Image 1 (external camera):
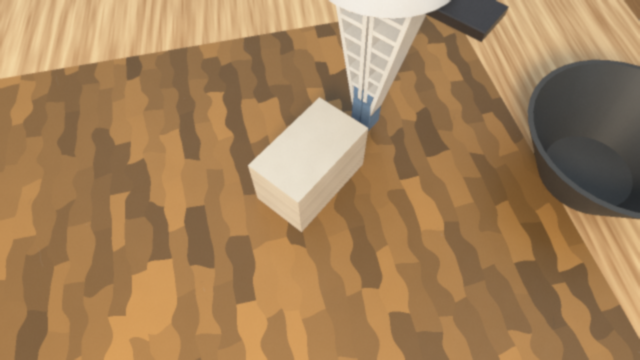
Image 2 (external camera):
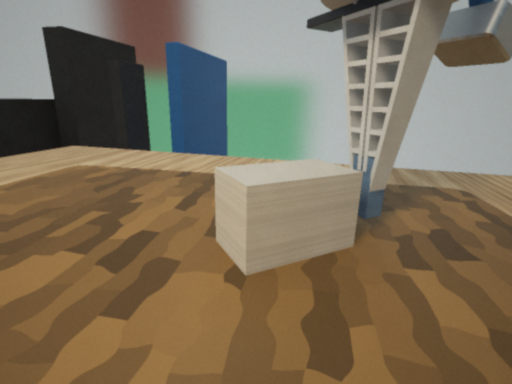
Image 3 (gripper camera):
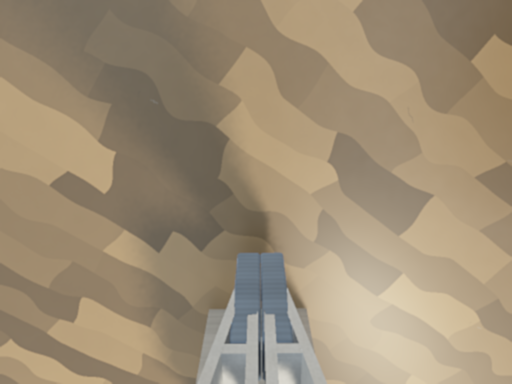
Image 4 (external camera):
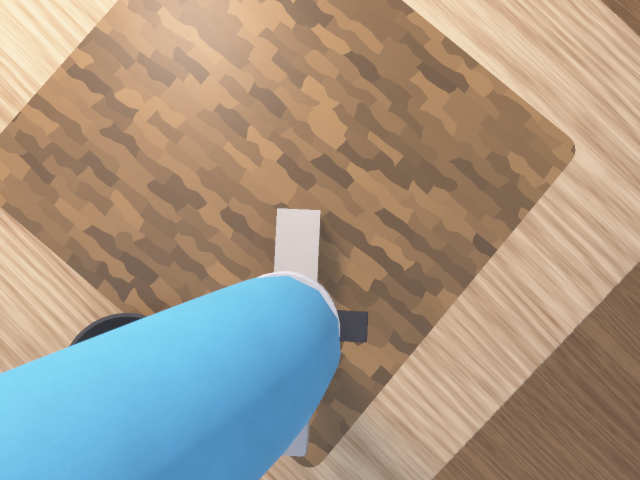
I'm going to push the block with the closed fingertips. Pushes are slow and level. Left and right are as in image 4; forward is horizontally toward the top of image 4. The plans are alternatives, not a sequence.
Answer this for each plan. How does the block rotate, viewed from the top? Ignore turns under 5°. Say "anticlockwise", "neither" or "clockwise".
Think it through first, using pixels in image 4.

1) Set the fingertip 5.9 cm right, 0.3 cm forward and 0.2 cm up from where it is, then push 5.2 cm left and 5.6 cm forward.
Center of mass: (298, 246)
Path: (352, 305) to (300, 250)
Looking along the push, its line passes 0.1 cm left of the center of mass.
The fingertip meets that side 44° from head-on, so it slides along it, and the force ends up left of the center of mass.
That turns it clockwise.
Answer: clockwise

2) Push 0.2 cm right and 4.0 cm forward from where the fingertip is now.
Center of mass: (298, 246)
Path: (294, 308) to (296, 269)
Looking along the push, its line passes 0.1 cm left of the center of mass.
That leaves almost no lever to turn it.
Answer: neither

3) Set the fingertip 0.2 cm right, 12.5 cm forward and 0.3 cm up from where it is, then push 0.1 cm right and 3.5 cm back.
Center of mass: (298, 246)
Path: (296, 185) to (297, 220)
The line of the push goes through the center of mass.
That leaves almost no lever to turn it.
Answer: neither

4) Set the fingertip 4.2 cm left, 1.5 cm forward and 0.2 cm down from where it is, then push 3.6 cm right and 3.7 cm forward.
Center of mass: (298, 246)
Path: (253, 293) to (289, 257)
The line of the push goes through the center of mass.
The fingertip meets that side 49° from head-on, so it slides along it, and the force ends up right of the center of mass.
That turns it counterclockwise.
Answer: anticlockwise

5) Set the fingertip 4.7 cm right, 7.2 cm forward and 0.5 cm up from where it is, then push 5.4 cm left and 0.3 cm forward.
Center of mass: (298, 246)
Path: (340, 237) to (287, 234)
Looking along the push, its line passes 1.2 cm right of the center of mass.
Pushing on the right turns it counterclockwise.
Answer: anticlockwise

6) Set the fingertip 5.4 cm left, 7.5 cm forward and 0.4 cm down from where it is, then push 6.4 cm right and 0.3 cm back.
Center of mass: (298, 246)
Path: (241, 234) to (304, 237)
Looking along the push, its line passes 1.0 cm left of the center of mass.
Pushing on the left turns it clockwise.
Answer: clockwise

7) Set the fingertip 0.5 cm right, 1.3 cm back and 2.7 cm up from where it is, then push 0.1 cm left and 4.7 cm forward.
Center of mass: (298, 246)
Path: (298, 324) to (297, 275)
The line of the push goes through the center of mass.
That leaves almost no lever to turn it.
Answer: neither

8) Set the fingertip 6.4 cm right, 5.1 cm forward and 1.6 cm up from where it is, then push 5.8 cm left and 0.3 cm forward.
Center of mass: (298, 246)
Path: (357, 258) to (298, 255)
Looking along the push, its line passes 0.9 cm left of the center of mass.
Pushing on the left turns it clockwise.
Answer: clockwise
